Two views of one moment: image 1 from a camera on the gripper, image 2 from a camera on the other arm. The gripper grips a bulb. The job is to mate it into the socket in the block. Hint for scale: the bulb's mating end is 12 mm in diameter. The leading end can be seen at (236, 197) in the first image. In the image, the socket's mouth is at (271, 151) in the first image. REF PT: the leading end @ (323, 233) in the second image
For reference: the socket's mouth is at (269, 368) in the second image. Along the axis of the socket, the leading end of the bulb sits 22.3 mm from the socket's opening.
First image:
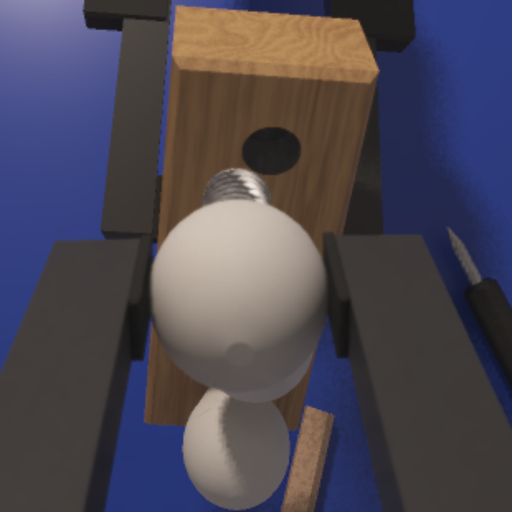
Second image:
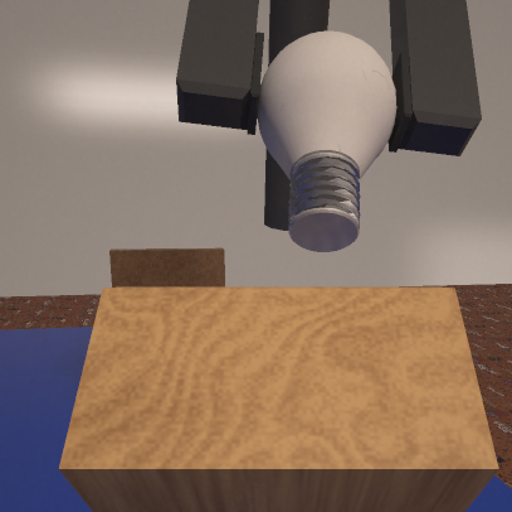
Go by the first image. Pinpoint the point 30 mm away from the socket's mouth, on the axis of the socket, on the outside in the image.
(285, 258)
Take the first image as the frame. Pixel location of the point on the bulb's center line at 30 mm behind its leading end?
(238, 305)
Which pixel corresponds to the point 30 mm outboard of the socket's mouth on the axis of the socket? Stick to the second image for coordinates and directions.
(270, 229)
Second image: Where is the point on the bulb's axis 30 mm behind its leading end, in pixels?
(326, 98)
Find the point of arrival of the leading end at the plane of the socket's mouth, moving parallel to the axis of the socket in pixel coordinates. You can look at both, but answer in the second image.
(331, 344)
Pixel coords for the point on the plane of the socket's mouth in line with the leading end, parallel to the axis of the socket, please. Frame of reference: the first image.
(232, 124)
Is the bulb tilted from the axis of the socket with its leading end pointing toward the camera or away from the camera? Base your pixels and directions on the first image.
away
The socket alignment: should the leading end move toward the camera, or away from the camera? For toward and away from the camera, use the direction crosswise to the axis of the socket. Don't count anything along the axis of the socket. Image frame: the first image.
away
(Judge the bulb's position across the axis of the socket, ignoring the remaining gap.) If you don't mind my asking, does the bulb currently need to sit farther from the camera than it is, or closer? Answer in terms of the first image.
farther
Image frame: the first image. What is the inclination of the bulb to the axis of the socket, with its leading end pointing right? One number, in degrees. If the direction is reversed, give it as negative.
0.5
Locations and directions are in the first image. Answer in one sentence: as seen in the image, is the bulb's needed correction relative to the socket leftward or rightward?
Its needed correction is rightward.
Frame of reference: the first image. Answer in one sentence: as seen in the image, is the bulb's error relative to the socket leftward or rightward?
Its error is leftward.
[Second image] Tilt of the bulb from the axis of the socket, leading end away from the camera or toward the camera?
away
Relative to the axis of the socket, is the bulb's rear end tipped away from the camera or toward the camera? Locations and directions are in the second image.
toward
